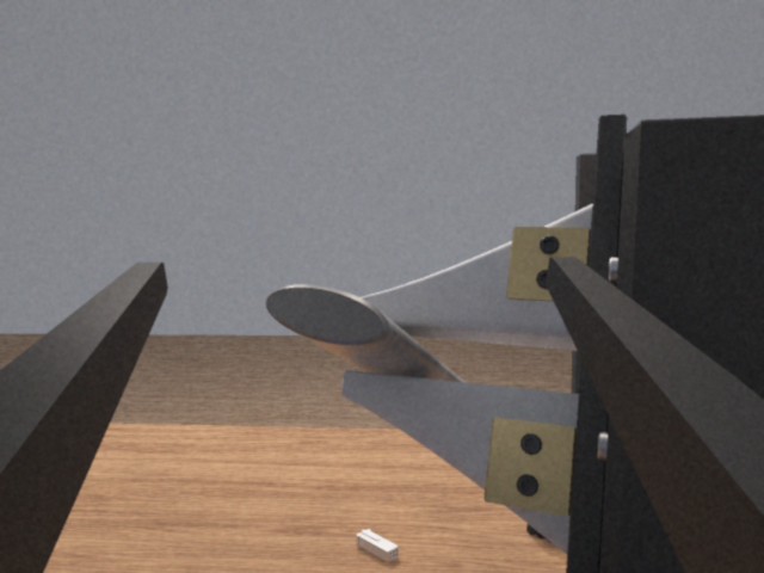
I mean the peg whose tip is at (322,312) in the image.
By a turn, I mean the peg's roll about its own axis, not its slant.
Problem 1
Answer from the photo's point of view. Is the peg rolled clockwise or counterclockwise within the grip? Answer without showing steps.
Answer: Clockwise

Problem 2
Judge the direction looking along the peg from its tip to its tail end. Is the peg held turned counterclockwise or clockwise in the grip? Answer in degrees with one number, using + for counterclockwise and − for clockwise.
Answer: -10

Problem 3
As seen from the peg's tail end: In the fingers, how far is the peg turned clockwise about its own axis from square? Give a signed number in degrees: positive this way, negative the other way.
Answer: -10
